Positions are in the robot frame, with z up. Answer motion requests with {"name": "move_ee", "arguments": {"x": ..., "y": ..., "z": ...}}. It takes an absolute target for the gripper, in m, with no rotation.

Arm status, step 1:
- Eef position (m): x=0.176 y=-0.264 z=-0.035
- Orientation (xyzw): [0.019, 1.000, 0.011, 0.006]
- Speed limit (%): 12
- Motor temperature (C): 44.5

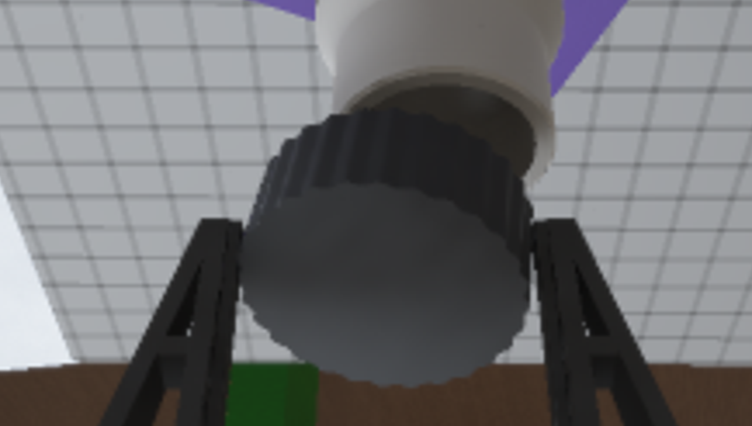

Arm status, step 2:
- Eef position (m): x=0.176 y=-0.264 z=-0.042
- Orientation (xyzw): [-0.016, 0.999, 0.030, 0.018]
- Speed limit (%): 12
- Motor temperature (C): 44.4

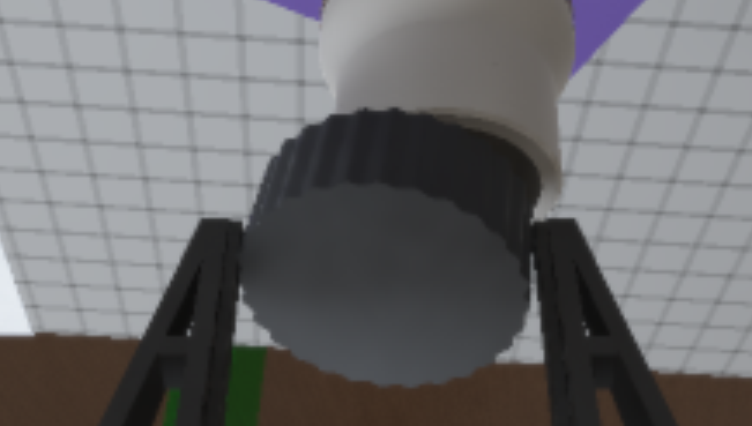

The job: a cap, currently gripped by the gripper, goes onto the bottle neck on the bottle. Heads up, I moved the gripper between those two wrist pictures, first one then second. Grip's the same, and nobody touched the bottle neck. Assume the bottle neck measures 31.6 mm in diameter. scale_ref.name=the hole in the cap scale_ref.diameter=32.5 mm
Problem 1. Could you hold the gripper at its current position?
{"name": "move_ee", "arguments": {"x": 0.176, "y": -0.264, "z": -0.042}}
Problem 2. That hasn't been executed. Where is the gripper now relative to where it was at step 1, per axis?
x=0.000 y=0.000 z=-0.007
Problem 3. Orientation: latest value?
[-0.016, 0.999, 0.030, 0.018]
